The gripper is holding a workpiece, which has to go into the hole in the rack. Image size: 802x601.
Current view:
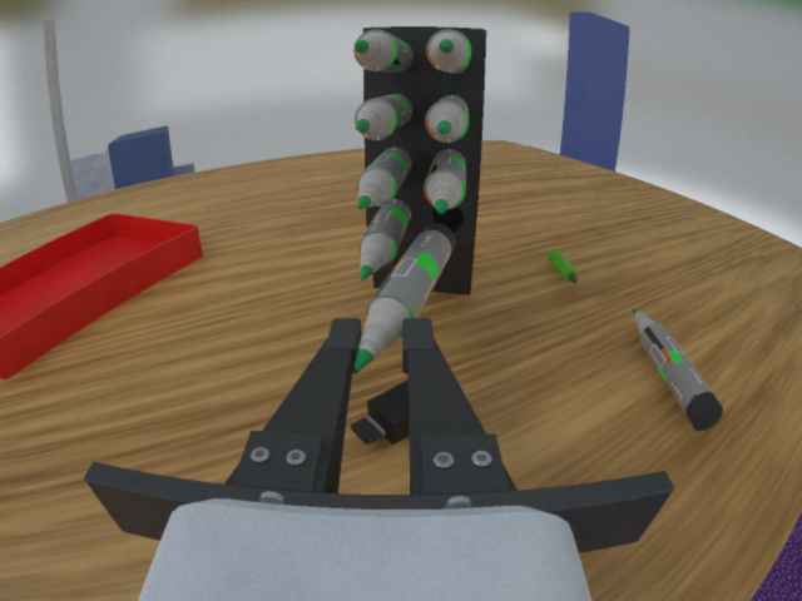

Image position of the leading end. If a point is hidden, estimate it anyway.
[438, 239]

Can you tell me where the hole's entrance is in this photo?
[446, 218]

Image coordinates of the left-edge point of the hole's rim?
[430, 215]

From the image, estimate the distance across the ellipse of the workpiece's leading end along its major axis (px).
32 px

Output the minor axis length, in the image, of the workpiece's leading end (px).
28 px

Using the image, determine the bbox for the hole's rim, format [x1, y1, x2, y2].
[429, 201, 463, 233]

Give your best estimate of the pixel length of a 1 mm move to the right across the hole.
1.8

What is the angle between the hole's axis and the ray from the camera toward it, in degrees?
19°

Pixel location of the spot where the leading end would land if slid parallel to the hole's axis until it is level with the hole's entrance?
[441, 219]

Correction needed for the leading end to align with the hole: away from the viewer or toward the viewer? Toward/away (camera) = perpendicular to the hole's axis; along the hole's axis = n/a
Toward

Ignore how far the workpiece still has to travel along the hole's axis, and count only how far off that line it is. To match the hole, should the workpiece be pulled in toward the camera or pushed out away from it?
Pulled in

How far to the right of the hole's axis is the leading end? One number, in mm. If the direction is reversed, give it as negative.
-2.8

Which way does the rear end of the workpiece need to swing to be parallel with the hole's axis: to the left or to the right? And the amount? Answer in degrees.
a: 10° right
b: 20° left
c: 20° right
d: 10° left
a

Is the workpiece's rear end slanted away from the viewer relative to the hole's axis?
Yes

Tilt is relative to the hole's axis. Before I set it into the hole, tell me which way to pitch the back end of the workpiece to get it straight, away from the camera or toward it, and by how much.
Toward the camera by 3°
